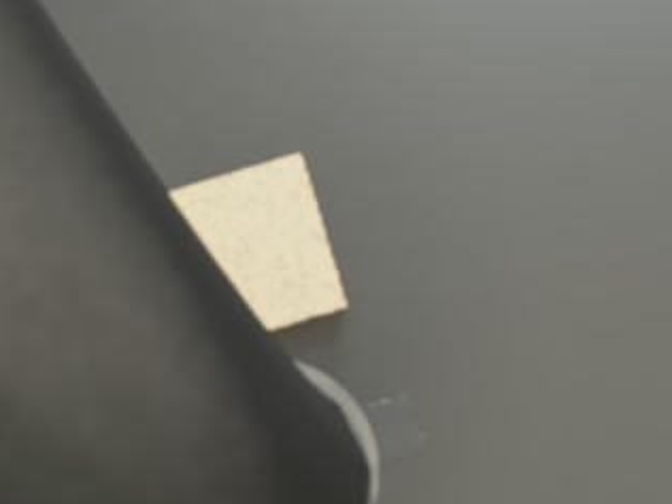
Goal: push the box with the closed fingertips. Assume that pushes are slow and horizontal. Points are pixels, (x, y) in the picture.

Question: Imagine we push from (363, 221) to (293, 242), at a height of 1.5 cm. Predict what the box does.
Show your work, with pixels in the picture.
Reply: In the picture, it goes mostly left.
The center of mass is at (251, 253).
The push's line passes through the center of mass.
Pushing left, through the center of mass, slides it with almost no turn.
Answer: It slides along with almost no turn.
